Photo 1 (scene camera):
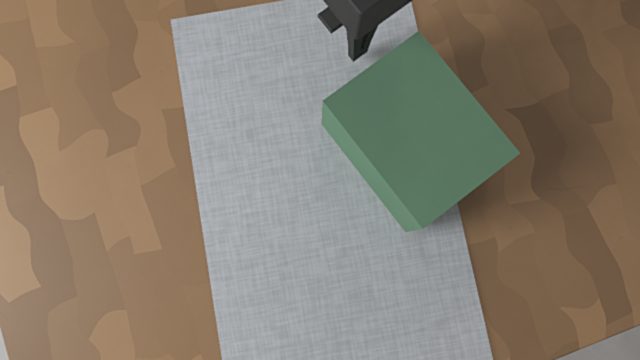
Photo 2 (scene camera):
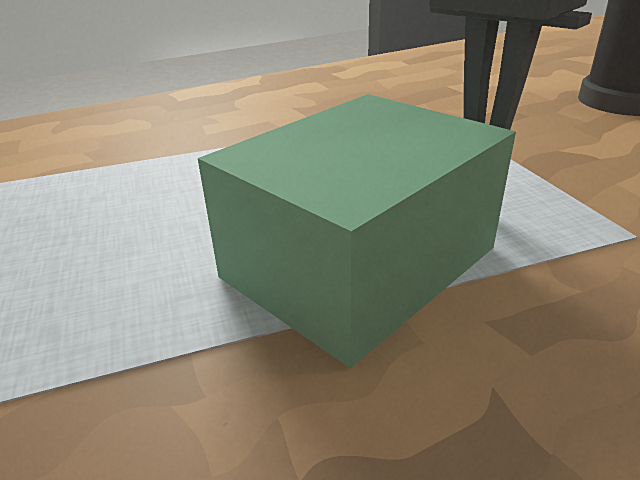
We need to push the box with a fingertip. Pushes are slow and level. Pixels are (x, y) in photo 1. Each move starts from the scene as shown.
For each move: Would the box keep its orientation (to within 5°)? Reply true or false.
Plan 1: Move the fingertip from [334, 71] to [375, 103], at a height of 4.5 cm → true
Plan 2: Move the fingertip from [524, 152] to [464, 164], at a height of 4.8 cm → false
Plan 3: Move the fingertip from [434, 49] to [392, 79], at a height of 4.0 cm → false
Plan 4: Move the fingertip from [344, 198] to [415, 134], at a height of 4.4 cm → true
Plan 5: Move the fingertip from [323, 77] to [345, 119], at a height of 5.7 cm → false
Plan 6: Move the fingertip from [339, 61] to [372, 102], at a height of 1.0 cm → true
